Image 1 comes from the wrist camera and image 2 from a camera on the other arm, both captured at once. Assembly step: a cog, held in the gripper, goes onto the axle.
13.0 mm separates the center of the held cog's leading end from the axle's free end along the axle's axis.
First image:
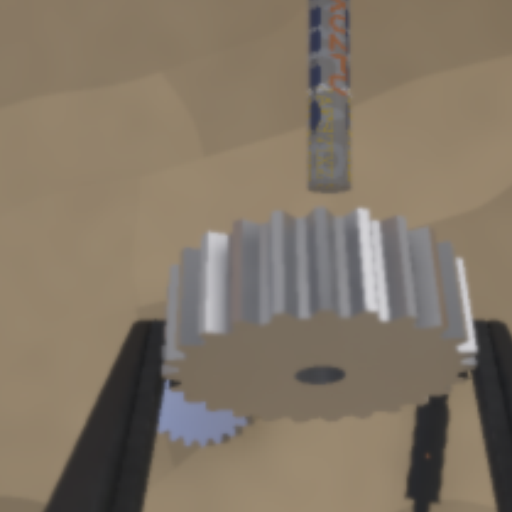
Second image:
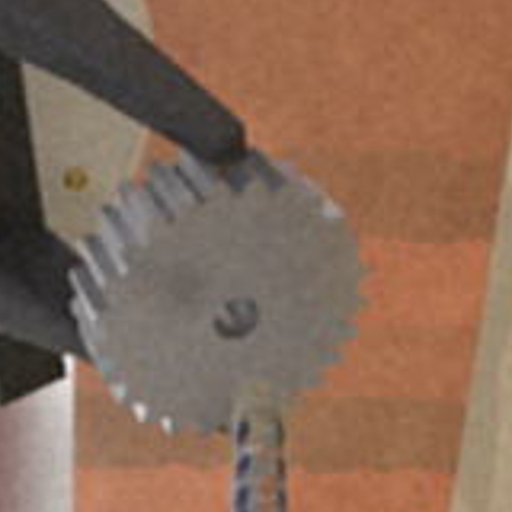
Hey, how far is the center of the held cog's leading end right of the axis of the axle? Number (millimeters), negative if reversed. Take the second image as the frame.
-2.9
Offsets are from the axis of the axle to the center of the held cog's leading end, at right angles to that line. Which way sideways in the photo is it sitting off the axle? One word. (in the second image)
left
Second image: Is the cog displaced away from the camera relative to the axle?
No
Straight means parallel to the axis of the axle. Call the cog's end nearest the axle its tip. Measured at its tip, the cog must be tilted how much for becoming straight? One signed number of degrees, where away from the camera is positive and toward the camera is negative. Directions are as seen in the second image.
+3°
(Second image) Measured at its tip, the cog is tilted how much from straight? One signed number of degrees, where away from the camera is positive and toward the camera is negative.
-3°
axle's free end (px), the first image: [329, 188]
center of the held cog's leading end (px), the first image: [315, 285]
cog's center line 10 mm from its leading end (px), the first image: [319, 360]
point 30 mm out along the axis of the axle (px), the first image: [330, 423]
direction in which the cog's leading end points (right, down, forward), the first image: [-0.04, -0.85, 0.52]
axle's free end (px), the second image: [259, 394]
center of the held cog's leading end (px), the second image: [236, 318]
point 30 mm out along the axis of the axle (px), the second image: [259, 260]
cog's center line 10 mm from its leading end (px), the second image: [210, 281]
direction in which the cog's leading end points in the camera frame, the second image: [0.36, 0.58, -0.73]
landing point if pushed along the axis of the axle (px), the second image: [235, 382]
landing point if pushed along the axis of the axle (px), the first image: [316, 183]
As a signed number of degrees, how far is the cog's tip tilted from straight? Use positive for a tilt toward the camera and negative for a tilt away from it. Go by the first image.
-21°
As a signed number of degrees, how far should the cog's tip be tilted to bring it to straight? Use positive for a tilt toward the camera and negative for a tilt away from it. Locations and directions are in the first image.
+21°
